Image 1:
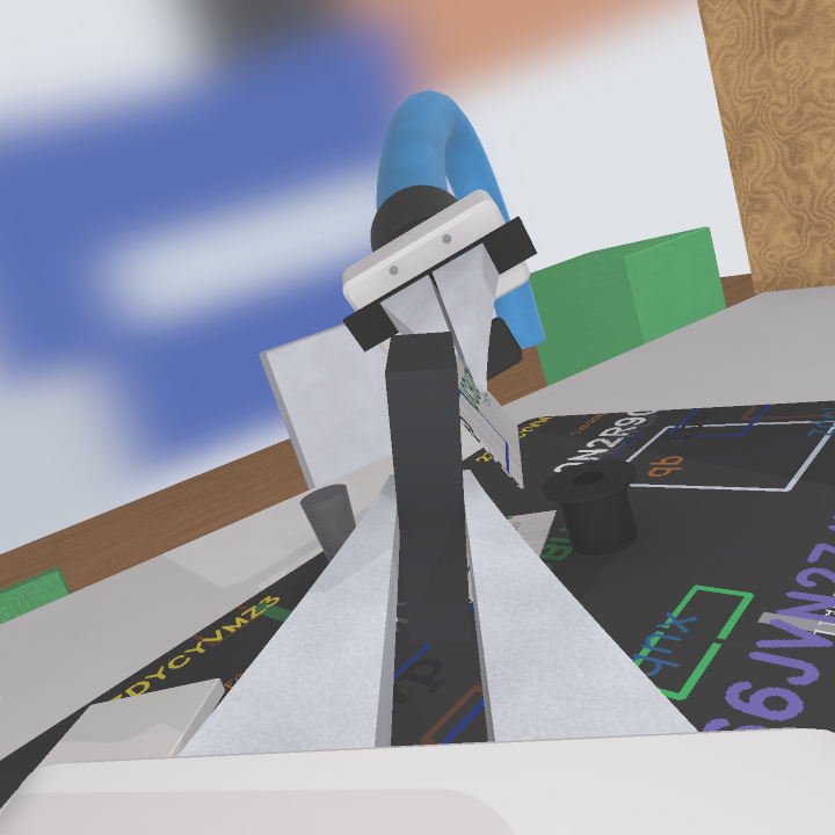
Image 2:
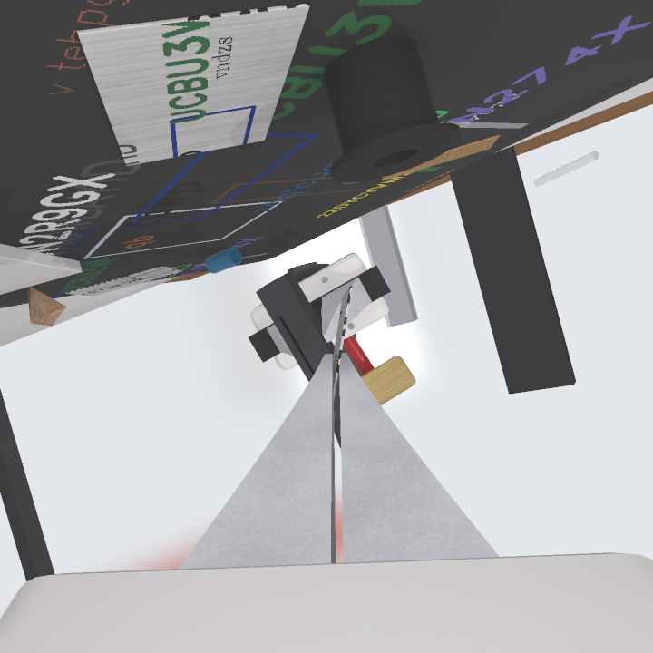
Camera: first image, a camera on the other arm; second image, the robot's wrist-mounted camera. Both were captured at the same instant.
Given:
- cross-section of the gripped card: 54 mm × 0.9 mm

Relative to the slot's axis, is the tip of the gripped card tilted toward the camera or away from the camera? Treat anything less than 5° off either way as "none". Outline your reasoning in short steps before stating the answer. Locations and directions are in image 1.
Tip at (469, 430)
50 mm back along its center line: (475, 397)
If it were straight, that would be at (461, 382)
The difference has a component of 15.8 px away from the camera
At about 2.35 px/mm, that's 15.8 / 2.35 = 6.7 mm
Its tail end leans asin(6.7 / 50) = 8° that way, so its tip points toward the camera
So: toward

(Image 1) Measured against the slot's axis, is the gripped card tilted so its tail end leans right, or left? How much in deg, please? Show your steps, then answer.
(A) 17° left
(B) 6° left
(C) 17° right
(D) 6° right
Tip at (469, 430)
50 mm back along its center line: (475, 397)
If it were straight, that would be at (461, 382)
The difference has a component of 12.4 px right
At about 2.5 px/mm, that's 12.4 / 2.5 = 5.0 mm
Its tail end leans asin(5.0 / 50) = 6° that way, so its tip points left
So: D

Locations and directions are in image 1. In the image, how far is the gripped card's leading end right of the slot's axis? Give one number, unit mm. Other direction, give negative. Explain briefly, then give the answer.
Tip at (469, 430), slot at (416, 452)
Gap along the axis ≈ 14.0 mm
Pushed straight in, it lands at (472, 448)
Its miss has a component of 57.0 px right
Scale that way ≈ 3.21 px/mm
Offset = 57.0 / 3.21 = 17.8 mm
So: 17.8

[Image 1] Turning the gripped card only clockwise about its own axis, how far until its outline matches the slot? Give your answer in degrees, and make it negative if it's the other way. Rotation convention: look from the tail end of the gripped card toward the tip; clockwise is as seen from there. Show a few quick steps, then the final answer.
Across its tip, its midline runs from (418, 373) to (520, 487)
Matched to the slot, that would run from (466, 354) to (473, 503)
So it's rolled about 38° clockwise
So: -38

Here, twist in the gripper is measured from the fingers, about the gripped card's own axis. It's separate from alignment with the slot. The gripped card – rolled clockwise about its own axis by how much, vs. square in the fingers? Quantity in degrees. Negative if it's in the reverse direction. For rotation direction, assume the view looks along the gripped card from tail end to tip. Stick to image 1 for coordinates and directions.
12
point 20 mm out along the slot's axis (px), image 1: (416, 428)
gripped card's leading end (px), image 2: (334, 350)
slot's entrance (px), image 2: (305, 360)
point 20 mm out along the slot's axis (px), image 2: (303, 369)
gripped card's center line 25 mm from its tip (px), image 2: (335, 353)
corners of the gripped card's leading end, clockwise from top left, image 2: (341, 300), (343, 300), (327, 400), (326, 400)
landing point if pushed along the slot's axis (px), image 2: (335, 344)
